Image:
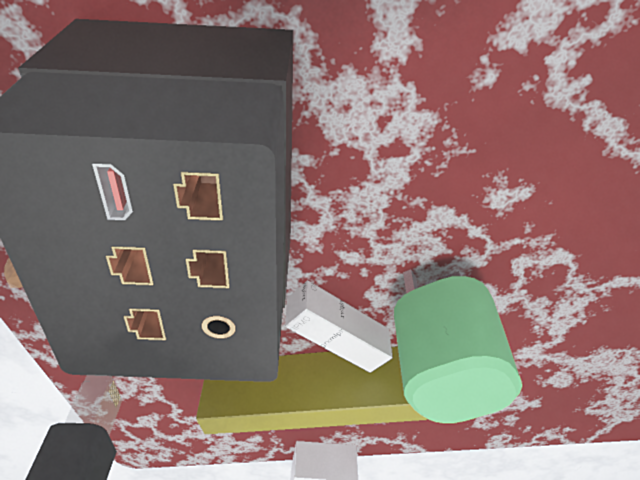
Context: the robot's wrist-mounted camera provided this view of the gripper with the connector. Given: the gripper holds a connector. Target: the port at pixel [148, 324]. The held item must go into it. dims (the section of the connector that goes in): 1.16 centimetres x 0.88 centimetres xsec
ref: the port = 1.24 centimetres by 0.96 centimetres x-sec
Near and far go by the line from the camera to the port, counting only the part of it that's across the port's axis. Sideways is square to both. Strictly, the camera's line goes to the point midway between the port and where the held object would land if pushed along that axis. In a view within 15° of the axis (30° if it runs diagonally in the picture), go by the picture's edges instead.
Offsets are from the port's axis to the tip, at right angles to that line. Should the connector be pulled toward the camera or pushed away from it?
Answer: pulled
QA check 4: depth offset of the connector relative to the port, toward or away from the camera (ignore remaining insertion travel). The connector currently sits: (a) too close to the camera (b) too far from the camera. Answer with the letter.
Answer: b
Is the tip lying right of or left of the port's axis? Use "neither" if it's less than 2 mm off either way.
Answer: left
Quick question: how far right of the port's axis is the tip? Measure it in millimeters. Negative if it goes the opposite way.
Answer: -5.2
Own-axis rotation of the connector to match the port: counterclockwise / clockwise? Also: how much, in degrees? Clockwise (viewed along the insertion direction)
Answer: clockwise, 3°
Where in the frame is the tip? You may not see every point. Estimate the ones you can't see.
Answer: [105, 386]
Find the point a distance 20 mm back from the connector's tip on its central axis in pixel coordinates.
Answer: [76, 457]
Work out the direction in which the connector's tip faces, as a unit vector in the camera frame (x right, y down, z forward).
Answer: [0.03, -0.64, 0.76]
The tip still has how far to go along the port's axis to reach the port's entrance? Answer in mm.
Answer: 19.3 mm
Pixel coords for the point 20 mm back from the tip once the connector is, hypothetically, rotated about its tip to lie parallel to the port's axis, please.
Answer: [78, 457]
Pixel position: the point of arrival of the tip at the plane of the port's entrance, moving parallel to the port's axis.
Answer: [126, 331]
